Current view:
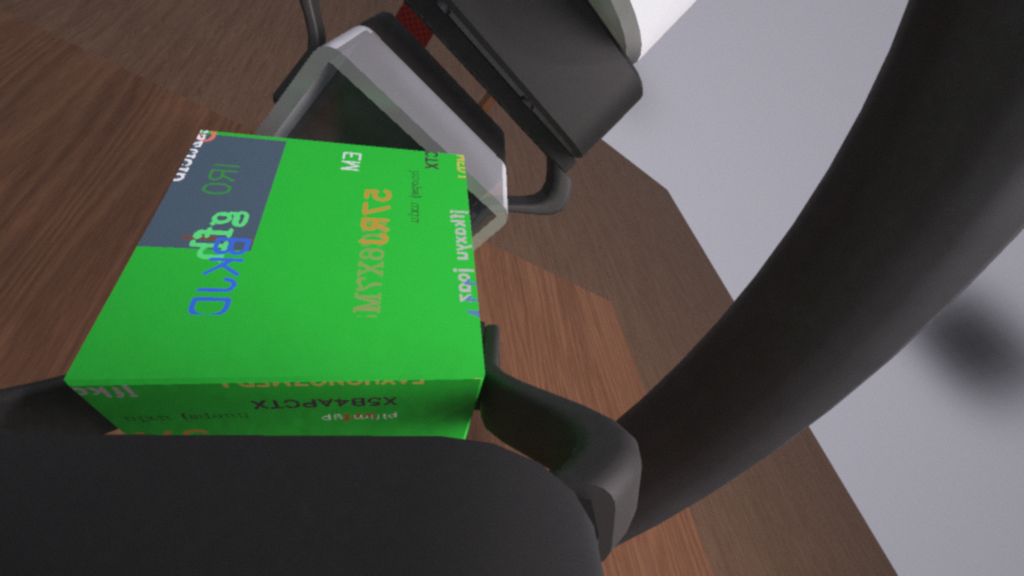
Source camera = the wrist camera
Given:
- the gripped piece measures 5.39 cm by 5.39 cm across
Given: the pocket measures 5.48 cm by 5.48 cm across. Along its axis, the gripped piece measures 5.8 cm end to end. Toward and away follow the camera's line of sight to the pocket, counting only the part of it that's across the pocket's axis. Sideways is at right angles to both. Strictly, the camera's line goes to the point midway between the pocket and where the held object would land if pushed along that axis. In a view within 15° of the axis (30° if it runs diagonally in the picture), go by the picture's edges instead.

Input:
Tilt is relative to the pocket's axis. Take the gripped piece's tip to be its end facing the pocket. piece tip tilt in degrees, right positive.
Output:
-12

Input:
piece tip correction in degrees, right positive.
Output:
12

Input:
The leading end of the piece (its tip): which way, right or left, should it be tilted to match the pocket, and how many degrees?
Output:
Right, 12°

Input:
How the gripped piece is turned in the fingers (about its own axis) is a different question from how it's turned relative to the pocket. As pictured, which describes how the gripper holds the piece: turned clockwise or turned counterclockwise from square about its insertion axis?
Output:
It's held turned clockwise from square.

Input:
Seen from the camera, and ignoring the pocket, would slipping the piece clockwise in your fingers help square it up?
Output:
No

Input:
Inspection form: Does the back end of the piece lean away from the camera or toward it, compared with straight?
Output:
The back end leans 8° away from the camera.
